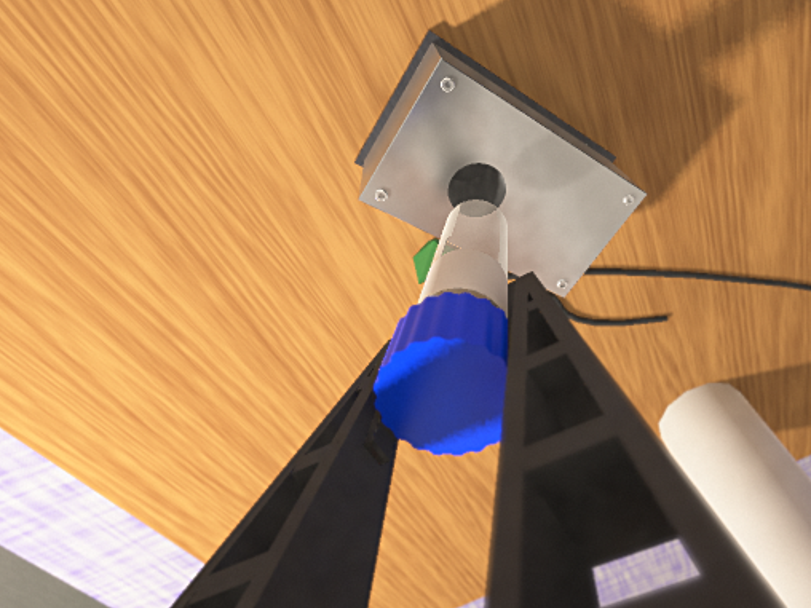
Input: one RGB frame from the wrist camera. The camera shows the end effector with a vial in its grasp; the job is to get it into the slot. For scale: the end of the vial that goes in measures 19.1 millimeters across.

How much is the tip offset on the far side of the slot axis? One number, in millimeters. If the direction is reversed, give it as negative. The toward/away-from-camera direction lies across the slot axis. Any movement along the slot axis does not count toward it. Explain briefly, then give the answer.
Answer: Tip at (476, 228), slot at (477, 190)
Gap along the axis ≈ 19.3 mm
Pushed straight in, it lands at (468, 202)
Its miss has a component of 7.6 px further from the camera
Scale that way ≈ 2.64 px/mm
Offset = 7.6 / 2.64 = 2.9 mm
So: 2.9
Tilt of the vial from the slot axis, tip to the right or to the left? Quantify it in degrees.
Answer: 10° right
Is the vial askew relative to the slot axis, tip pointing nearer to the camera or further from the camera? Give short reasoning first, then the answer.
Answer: Tip at (476, 228)
50 mm back along its center line: (462, 313)
If it were straight, that would be at (511, 333)
The difference has a component of 30.9 px nearer to the camera
At about 3.6 px/mm, that's 30.9 / 3.6 = 8.6 mm
Its back end leans asin(8.6 / 50) = 10° that way, so its tip points further from the camera
So: further
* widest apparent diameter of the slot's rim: 59 px
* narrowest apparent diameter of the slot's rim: 53 px
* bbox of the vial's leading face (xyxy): [449, 201, 504, 253]
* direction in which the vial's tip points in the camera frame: [0.01, -0.36, 0.93]
